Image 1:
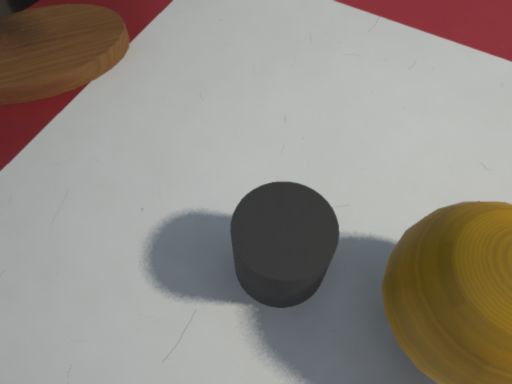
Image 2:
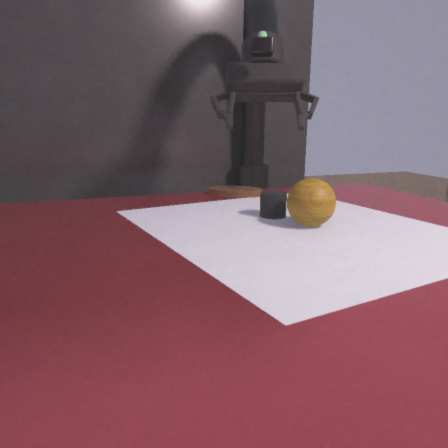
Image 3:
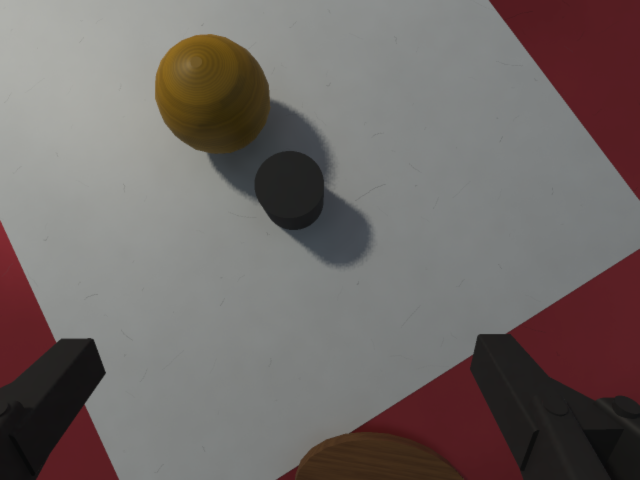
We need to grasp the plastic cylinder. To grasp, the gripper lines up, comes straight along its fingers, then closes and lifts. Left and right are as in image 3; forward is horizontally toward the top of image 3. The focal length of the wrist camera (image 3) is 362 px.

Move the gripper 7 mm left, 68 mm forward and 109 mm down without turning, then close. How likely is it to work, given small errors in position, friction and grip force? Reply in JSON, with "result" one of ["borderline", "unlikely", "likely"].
{"result": "likely"}

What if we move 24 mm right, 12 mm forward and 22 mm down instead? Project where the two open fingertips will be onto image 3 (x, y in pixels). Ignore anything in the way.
(208, 310) and (513, 306)

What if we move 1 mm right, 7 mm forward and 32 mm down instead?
(156, 322) and (438, 319)
